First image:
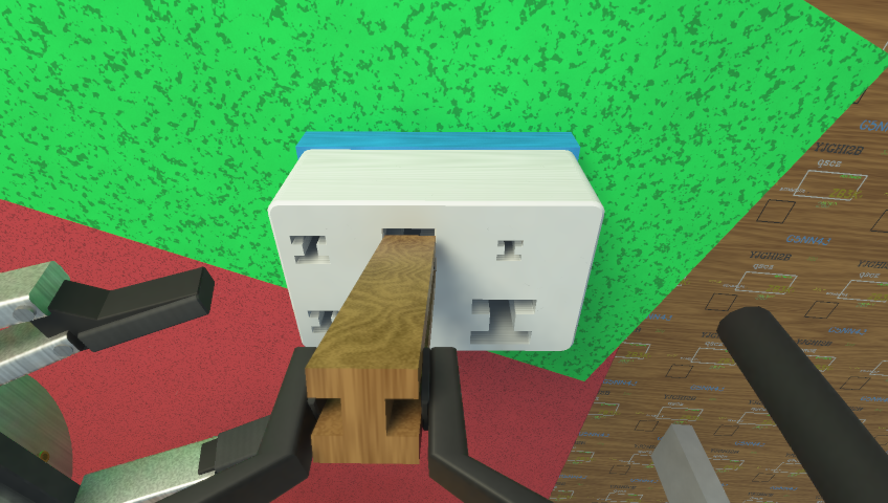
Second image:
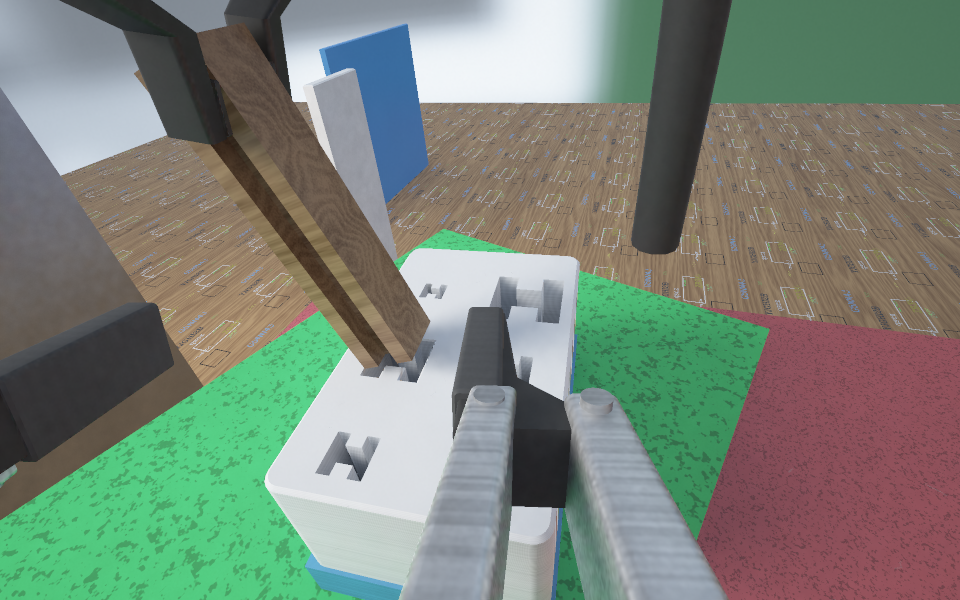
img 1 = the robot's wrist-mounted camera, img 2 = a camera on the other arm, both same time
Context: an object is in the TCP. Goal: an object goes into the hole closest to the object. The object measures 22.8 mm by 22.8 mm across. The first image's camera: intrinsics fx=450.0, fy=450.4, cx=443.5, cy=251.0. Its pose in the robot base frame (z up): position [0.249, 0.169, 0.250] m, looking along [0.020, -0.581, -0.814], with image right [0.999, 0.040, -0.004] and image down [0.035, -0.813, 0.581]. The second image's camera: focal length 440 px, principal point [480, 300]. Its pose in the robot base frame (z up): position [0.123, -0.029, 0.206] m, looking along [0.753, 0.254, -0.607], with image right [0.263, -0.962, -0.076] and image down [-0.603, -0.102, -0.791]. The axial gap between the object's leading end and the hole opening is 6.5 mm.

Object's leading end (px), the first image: [410, 259]
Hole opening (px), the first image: [409, 250]
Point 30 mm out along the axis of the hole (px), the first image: [405, 292]
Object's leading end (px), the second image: [398, 344]
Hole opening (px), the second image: [399, 357]
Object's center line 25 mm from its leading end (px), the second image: [365, 297]
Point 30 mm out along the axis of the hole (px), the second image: [384, 299]
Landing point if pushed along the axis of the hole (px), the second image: [401, 356]
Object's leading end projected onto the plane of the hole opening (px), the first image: [411, 251]
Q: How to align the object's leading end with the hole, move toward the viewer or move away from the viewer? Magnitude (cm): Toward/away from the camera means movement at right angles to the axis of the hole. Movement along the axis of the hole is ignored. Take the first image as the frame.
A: 0.0 cm
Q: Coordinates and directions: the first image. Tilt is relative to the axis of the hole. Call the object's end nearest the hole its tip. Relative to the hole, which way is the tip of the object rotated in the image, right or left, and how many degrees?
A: Right, 3 degrees
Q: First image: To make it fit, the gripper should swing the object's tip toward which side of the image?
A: Left
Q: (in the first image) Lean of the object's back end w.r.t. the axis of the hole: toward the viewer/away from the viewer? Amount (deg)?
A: 20° toward
